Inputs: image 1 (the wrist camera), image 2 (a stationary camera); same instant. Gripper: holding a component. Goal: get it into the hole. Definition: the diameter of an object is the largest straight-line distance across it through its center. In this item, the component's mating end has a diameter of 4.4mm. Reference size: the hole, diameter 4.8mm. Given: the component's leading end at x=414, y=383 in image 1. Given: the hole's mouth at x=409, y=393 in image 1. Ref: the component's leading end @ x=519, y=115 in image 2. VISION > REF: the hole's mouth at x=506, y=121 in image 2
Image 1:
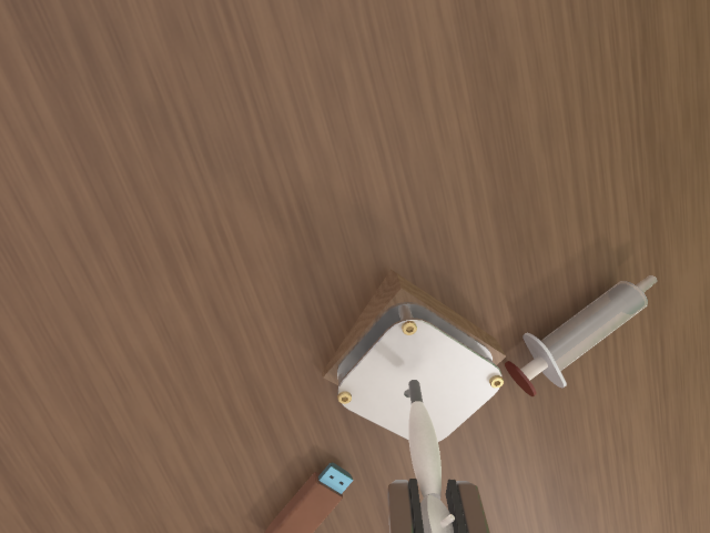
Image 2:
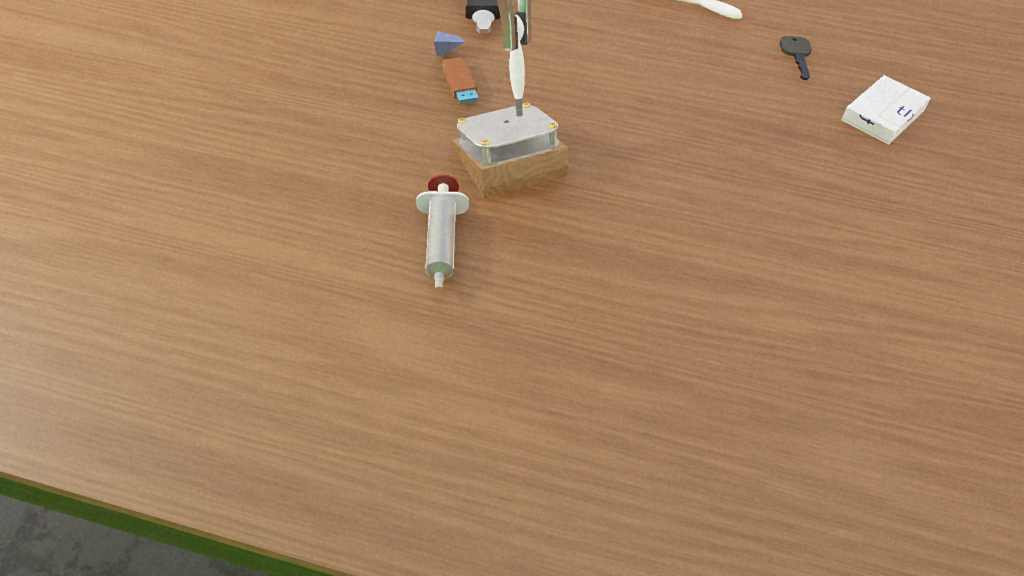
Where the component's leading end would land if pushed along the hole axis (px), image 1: x=411, y=374
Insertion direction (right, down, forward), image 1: [-0.05, -0.46, 0.89]

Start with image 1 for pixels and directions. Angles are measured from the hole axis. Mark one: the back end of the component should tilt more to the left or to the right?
right

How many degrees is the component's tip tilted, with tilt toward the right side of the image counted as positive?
3.5°
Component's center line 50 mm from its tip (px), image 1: x=433, y=506

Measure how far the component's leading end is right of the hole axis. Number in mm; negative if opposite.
2.5

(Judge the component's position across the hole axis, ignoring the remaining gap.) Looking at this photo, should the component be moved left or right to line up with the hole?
It should be moved left.
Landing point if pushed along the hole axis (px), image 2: x=520, y=123
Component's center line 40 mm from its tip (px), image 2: x=516, y=53
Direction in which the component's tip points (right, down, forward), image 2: [0.05, 0.86, 0.51]
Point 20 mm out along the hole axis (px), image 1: x=418, y=431

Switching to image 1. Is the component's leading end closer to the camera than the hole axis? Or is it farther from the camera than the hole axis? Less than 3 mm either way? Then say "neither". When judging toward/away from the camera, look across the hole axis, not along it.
Closer
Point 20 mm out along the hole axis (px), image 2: x=503, y=92

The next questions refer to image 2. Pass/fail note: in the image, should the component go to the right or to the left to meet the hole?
To the left

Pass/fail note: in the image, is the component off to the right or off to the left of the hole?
Off to the right
